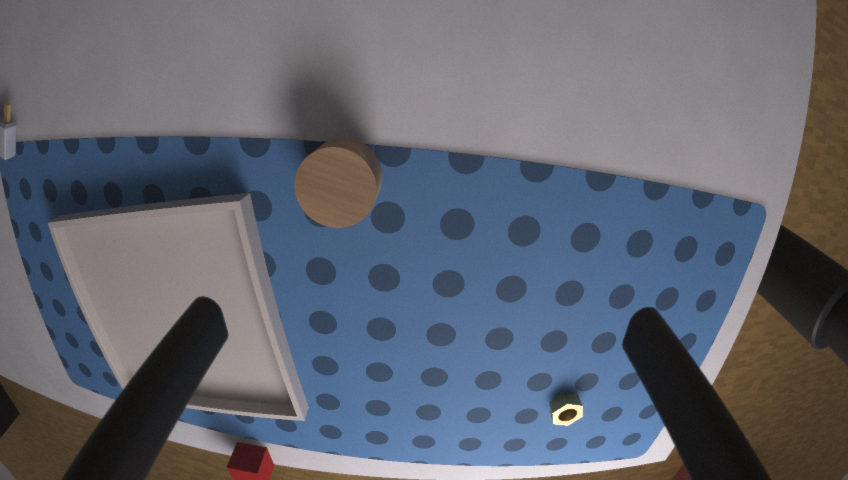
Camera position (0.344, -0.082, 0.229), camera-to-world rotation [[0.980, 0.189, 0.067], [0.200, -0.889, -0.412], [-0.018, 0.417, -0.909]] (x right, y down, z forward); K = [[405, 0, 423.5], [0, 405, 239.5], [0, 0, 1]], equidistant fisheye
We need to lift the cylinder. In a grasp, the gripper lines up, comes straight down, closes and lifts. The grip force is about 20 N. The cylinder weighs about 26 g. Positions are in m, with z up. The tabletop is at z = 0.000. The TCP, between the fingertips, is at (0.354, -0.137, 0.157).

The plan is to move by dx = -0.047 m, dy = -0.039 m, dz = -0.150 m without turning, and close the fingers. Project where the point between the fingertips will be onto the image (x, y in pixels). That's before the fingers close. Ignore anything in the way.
(338, 212)

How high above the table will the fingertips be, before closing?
0.007 m

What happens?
It slips out as the fingers close.
